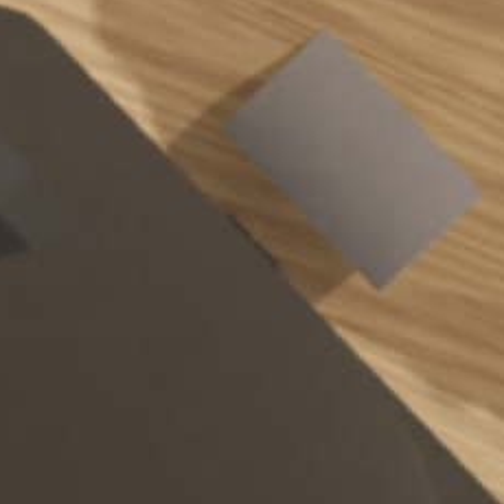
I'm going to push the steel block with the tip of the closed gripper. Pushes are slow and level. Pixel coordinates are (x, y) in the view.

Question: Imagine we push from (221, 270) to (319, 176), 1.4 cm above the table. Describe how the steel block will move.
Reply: It slides along with almost no turn.
